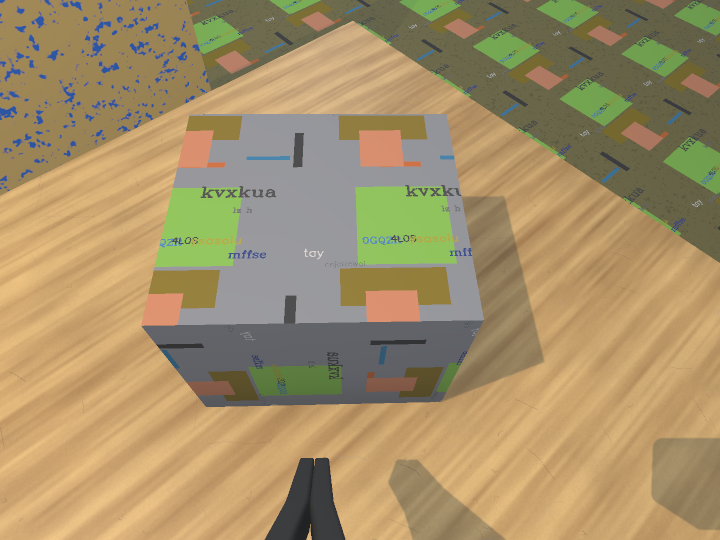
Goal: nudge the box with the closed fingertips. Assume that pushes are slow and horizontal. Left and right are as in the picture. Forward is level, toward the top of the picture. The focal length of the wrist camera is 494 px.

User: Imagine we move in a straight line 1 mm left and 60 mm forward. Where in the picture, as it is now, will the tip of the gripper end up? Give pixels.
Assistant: (319, 301)

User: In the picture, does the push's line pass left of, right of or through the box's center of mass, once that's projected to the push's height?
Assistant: Through it

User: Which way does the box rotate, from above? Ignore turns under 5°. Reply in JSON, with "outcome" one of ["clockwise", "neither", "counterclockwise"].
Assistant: {"outcome": "neither"}

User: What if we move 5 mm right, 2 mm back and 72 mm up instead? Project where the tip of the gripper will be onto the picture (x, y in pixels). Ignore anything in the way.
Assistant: (318, 412)

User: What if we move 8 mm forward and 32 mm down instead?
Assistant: (320, 465)
